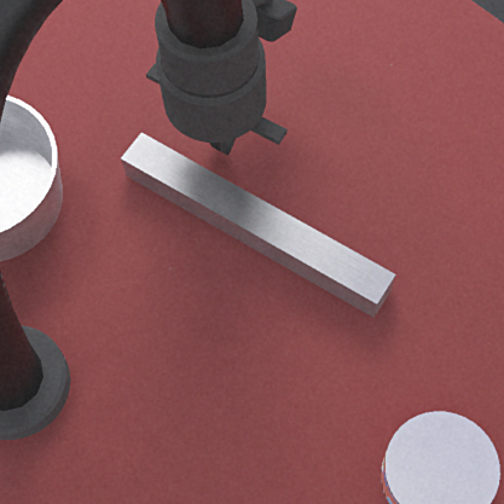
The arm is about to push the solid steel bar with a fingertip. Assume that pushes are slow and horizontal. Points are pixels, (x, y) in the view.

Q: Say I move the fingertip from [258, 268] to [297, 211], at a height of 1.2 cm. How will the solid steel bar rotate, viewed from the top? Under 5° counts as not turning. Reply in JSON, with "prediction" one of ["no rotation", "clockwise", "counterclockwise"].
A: {"prediction": "counterclockwise"}
